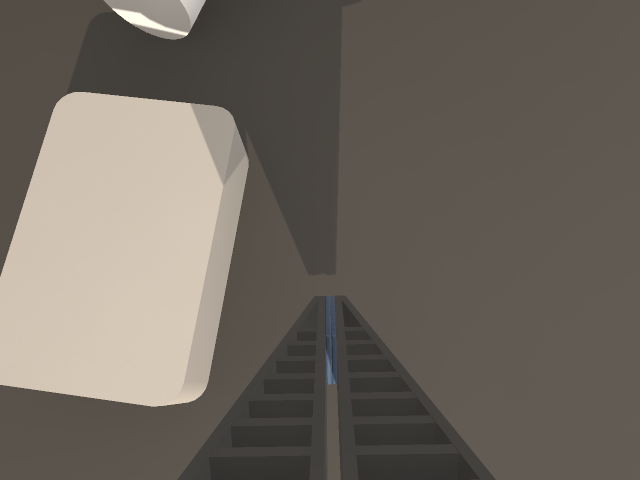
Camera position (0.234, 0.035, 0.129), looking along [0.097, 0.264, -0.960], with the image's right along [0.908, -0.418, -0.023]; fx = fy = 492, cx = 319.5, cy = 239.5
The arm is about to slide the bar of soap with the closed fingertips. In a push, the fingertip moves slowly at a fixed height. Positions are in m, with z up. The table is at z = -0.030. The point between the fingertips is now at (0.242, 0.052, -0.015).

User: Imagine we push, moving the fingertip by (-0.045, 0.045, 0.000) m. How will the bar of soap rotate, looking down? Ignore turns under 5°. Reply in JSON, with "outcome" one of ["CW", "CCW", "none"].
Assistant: {"outcome": "none"}

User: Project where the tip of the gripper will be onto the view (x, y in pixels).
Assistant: (136, 244)

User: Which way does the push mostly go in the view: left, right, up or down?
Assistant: left

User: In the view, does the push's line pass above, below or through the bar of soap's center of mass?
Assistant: Through it

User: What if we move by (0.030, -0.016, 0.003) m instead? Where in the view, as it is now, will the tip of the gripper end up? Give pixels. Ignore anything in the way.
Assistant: (451, 322)

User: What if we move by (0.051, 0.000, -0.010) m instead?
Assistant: (474, 254)
